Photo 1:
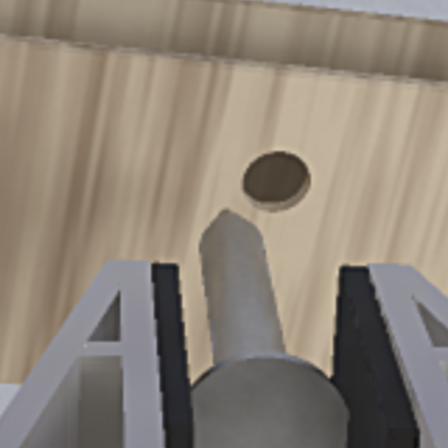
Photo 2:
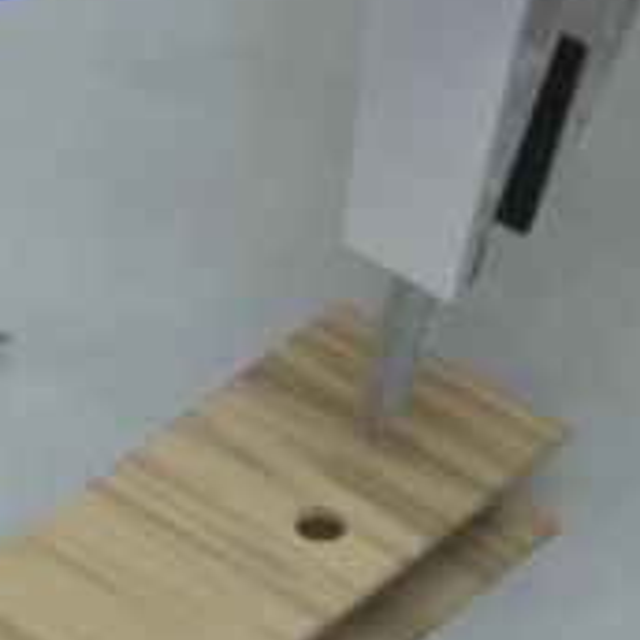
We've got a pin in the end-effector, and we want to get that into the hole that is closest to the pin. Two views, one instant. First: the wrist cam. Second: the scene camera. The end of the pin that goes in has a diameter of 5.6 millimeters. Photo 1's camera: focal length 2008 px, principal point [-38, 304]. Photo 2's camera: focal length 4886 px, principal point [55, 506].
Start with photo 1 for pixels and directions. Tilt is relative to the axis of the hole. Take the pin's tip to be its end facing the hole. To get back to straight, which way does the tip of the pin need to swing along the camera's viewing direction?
Toward the camera
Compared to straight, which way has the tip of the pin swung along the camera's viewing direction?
Away from the camera
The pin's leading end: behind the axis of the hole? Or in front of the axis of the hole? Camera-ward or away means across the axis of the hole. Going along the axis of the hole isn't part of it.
In front
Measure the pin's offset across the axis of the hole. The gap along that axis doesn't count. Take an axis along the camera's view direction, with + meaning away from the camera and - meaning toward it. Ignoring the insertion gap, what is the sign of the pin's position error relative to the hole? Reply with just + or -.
-
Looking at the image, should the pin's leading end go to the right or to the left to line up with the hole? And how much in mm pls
5.3 mm right
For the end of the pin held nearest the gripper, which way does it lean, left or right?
left
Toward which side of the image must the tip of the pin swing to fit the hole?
Left
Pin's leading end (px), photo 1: [225, 212]
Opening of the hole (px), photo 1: [276, 182]
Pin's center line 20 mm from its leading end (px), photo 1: [240, 298]
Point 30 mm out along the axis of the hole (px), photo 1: [330, 351]
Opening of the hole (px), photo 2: [320, 524]
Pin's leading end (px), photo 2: [367, 442]
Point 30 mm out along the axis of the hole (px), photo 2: [336, 331]
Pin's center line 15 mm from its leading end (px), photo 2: [395, 348]
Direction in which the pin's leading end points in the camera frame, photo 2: [-0.18, 0.74, 0.65]
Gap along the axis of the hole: 9.8 mm
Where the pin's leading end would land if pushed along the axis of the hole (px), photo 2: [361, 504]
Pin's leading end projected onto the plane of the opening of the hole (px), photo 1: [212, 163]
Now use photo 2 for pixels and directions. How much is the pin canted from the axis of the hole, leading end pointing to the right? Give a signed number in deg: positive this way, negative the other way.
-9
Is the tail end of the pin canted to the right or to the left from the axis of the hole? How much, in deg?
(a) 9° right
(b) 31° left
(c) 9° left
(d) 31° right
a
